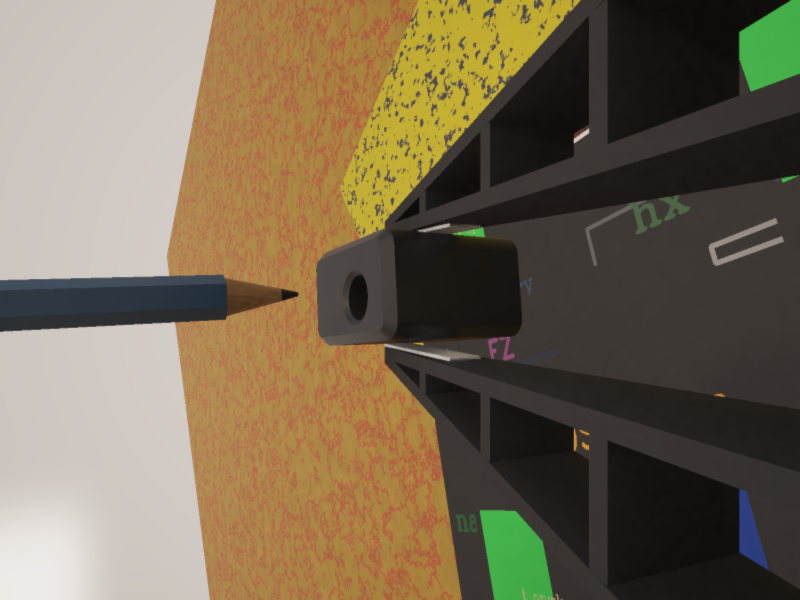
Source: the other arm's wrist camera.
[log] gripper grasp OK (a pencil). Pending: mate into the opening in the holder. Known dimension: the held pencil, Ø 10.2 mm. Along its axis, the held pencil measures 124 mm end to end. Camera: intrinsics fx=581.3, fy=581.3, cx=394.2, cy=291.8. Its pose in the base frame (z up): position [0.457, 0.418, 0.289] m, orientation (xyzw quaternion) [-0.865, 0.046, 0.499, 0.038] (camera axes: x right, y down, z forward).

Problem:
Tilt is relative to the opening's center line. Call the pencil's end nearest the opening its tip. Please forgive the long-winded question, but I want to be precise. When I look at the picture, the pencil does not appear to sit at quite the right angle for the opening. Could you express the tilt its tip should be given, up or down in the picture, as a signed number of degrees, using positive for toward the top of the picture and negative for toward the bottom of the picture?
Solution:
-3°
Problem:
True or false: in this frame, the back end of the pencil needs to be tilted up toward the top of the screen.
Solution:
True
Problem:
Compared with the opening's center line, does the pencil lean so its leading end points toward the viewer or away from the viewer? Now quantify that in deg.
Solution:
8 degrees toward
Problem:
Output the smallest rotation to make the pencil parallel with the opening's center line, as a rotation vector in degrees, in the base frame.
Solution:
[-2, 9, 0]
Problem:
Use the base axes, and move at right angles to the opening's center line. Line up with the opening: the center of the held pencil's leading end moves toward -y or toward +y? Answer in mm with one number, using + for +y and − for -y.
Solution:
-1.0
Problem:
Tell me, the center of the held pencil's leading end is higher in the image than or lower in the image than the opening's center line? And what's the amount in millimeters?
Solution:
0.6 mm higher
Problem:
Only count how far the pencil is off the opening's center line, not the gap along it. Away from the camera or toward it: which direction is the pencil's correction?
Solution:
Toward the camera.
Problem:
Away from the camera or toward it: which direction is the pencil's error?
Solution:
Away from the camera.
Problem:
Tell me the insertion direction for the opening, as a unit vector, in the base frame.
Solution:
[-0.03, 0.01, -1.00]
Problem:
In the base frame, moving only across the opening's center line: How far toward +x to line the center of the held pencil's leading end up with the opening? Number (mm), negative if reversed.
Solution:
3.8
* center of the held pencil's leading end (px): [298, 294]
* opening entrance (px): [354, 297]
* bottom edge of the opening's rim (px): [354, 320]
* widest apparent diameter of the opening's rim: 45 px
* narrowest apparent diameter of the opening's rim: 21 px
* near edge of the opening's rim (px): [365, 297]
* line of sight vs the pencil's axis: 76 degrees
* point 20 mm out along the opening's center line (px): [275, 296]
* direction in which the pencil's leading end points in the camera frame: [0.92, -0.04, 0.39]
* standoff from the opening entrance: 13.0 mm
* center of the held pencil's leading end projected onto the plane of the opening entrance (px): [347, 295]
